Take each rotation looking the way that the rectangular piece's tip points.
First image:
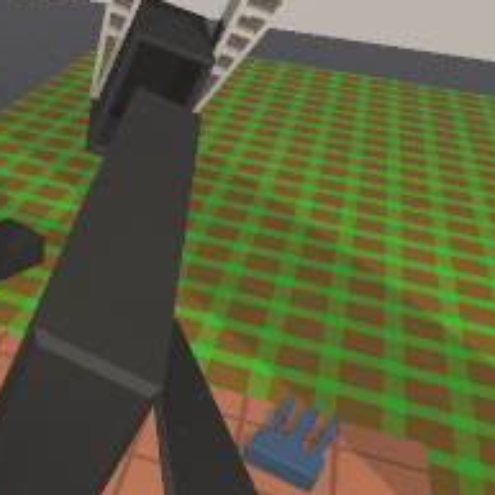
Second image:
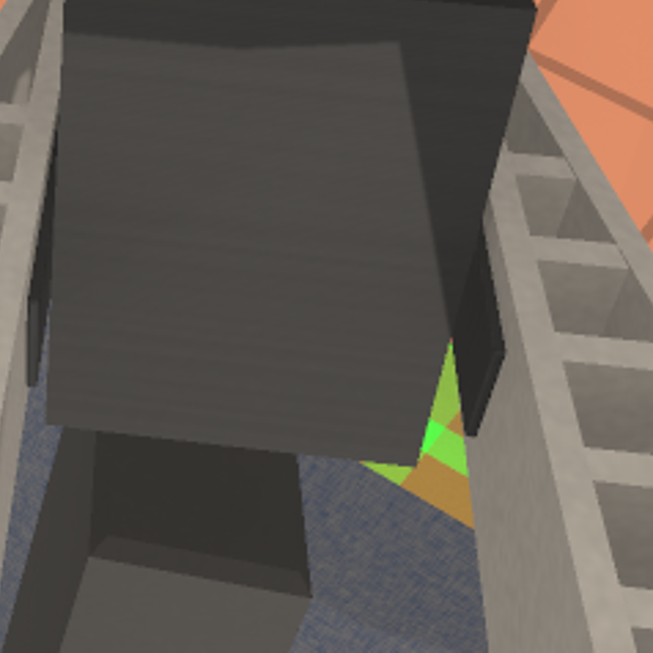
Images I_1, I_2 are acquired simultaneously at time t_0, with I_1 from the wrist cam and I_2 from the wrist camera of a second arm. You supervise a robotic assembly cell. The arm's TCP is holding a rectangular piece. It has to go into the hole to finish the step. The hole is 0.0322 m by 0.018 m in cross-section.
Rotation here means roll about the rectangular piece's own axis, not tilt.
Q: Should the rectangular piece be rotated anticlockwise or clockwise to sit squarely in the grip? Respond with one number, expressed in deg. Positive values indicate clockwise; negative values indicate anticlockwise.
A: -23
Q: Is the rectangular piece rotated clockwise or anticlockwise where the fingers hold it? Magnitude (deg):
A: Clockwise, 23 degrees
